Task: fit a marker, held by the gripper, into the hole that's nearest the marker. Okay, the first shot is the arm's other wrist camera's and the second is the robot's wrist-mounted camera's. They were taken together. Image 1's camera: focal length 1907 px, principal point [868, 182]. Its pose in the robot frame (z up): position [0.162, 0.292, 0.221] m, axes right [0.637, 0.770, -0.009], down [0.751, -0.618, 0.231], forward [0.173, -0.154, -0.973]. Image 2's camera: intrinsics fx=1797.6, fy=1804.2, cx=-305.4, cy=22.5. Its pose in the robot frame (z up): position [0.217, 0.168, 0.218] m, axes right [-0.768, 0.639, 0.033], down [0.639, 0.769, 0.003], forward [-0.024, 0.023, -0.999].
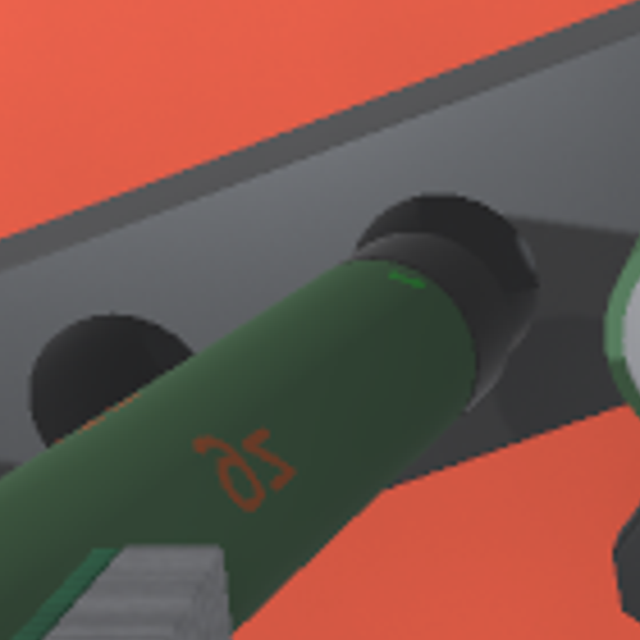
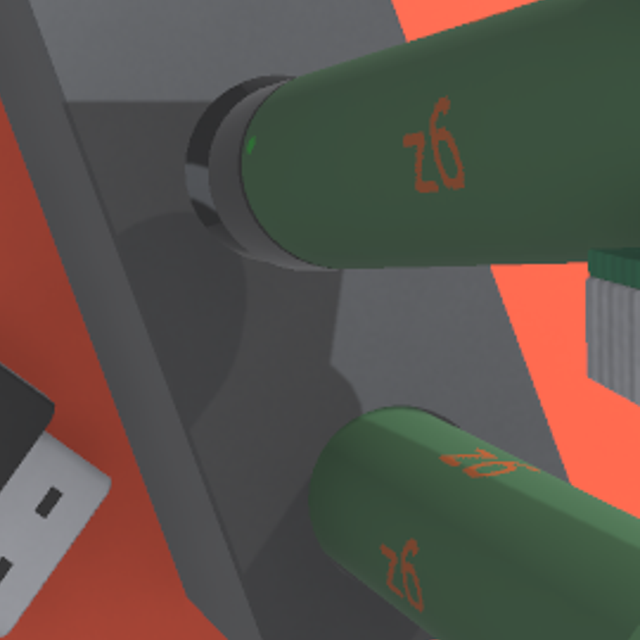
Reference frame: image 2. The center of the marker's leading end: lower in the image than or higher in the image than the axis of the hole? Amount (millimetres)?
lower, 0.3 mm

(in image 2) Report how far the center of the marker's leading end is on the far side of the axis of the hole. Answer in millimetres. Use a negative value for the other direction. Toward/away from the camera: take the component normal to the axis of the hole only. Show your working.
Image 2: leading end at [297, 175], hole at [277, 168]
Image 1: leading end at [425, 320], hole at [444, 285]
Let g be the gap along the axis, d the offset away from image 2's camera, and s the offset downward in image 2
s ≈ 0.3 mm
In image 2 it looks 1.9 mm out along the axis: 0.35 g + 0.94 d = 1.9
In image 1 it looks 3.8 mm out along the axis: 0.36 g - 0.84 d - 0.41 s = 3.8
Solving: g = 8.4 mm, d = -1.1 mm
Final answer: -1.1

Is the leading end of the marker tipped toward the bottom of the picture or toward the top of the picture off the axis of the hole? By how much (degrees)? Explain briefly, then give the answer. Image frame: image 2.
Leading end at [297, 175]
50 mm back along its center line: [551, 132]
If it were straight, that would be at [555, 237]
The difference has a component of 101.0 px toward the top of the picture
At about 14.08 px/mm, that's 101.0 / 14.08 = 7.2 mm
Its rear end leans asin(7.2 / 50) = 8° that way, so its leading end points toward the bottom of the picture
Final answer: down, 8°

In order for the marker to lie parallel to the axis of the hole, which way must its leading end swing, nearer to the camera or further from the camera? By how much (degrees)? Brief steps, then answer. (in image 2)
Leading end at [297, 175]
50 mm back along its center line: [551, 132]
If it were straight, that would be at [555, 237]
The difference has a component of 23.9 px nearer to the camera
At about 13.81 px/mm, that's 23.9 / 13.81 = 1.7 mm
Its rear end leans asin(1.7 / 50) = 2° that way, so its leading end points further from the camera
Final answer: nearer, 2°

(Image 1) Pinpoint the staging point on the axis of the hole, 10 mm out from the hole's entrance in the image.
[420, 314]

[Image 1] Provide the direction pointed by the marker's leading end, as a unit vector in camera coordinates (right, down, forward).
[0.16, -0.23, 0.96]

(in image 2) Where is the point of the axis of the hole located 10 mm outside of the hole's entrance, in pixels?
[314, 177]

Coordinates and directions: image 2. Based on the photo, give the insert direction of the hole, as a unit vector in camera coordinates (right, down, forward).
[-0.03, 0.00, 1.00]

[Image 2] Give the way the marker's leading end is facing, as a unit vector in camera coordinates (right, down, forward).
[-0.03, 0.15, 0.99]

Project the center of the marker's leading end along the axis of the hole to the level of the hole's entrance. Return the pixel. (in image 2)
[267, 168]

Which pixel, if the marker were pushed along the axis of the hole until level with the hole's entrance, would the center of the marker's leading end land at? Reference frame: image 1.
[444, 295]

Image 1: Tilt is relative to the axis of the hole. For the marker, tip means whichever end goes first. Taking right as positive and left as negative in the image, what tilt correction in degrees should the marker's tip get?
-8°

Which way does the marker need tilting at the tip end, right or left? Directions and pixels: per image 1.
Left

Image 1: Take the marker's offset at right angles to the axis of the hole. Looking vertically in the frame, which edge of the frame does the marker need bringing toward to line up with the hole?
The top edge

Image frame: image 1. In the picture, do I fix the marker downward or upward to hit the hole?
Fix it upward in the picture.
